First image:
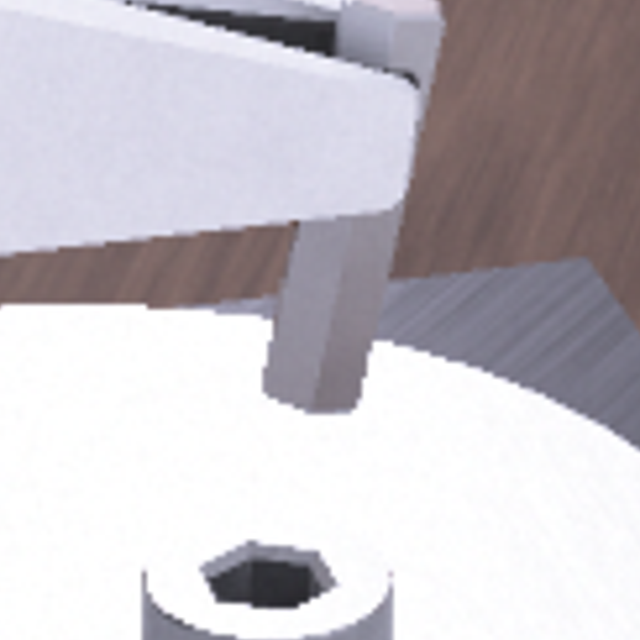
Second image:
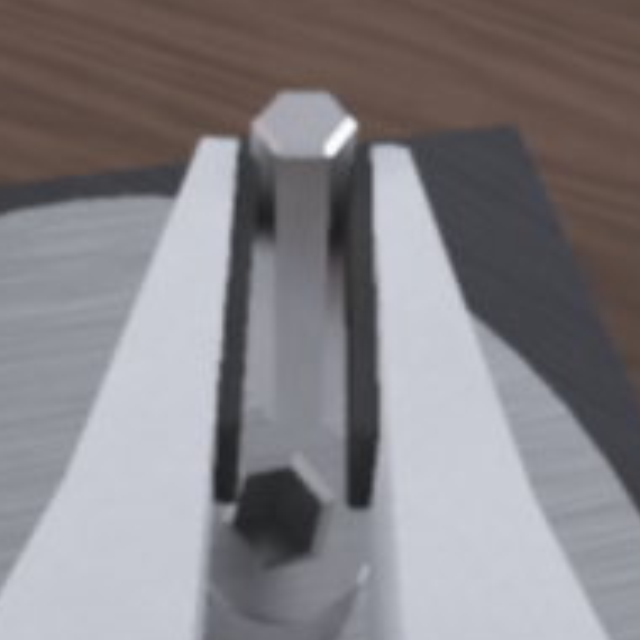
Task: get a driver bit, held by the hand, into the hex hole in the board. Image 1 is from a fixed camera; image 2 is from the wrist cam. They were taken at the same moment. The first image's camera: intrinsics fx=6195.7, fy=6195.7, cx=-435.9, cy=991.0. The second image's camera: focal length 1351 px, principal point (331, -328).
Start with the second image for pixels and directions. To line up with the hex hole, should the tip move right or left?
right

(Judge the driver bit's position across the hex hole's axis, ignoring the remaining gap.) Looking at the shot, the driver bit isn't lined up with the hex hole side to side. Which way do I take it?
Right

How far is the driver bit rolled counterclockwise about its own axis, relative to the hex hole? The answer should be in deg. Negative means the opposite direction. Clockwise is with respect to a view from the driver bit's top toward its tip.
-15.9

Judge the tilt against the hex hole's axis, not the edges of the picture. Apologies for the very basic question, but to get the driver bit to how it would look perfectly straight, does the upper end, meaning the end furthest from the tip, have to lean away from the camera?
No

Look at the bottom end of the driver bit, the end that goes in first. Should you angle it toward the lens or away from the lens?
away

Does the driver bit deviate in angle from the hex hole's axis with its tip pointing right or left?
right

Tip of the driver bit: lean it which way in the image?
Left

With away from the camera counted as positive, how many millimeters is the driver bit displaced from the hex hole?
2.8 mm

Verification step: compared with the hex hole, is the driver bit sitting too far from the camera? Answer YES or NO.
YES
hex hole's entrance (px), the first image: (267, 575)
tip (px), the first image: (308, 398)
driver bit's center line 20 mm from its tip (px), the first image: (357, 174)
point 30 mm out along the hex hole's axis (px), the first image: (275, 263)
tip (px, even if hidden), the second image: (298, 393)
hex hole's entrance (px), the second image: (279, 508)
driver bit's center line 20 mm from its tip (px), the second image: (301, 245)
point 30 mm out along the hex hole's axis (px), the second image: (327, 352)
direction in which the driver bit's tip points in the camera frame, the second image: [-0.02, 0.92, 0.39]
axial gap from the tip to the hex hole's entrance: 1.69 cm
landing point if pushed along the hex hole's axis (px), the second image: (273, 477)
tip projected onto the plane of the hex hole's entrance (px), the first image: (303, 571)

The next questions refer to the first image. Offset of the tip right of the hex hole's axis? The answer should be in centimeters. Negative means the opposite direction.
0.30

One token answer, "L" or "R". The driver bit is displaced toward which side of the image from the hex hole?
R
